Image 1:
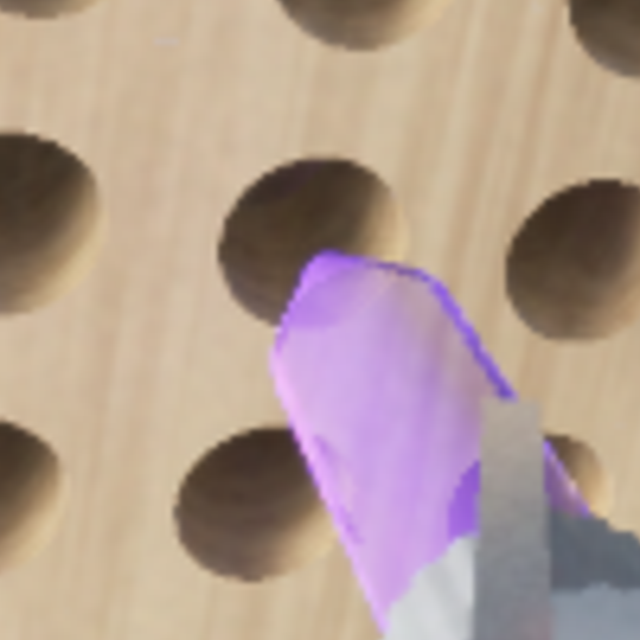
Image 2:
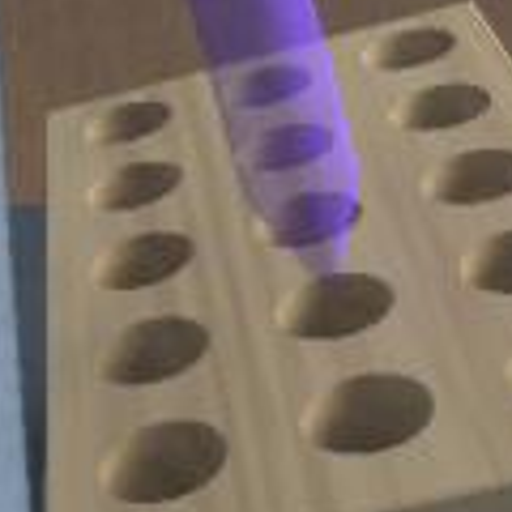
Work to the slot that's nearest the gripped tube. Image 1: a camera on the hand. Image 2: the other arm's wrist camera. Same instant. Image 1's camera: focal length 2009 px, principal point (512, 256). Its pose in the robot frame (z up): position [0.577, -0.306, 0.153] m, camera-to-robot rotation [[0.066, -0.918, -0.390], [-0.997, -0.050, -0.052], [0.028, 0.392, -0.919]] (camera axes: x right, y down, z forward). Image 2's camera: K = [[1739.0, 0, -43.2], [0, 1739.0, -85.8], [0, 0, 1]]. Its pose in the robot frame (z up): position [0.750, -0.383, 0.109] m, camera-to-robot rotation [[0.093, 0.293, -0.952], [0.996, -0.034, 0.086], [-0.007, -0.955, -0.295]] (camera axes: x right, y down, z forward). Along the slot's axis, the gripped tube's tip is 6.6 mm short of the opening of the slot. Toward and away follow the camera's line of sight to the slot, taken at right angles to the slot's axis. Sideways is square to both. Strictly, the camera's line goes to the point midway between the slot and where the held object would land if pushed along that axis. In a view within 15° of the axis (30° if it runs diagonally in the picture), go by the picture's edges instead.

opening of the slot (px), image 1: (313, 245)
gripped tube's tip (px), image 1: (328, 273)
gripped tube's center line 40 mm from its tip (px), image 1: (437, 477)
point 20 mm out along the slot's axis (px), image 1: (360, 332)
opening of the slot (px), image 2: (334, 305)
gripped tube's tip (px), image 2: (324, 271)
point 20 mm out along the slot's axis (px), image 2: (305, 202)
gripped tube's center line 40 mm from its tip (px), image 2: (265, 59)
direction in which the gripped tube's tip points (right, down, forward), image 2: [0.30, 0.92, 0.27]
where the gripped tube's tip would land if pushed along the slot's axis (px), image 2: (334, 305)
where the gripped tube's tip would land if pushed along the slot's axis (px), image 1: (313, 246)
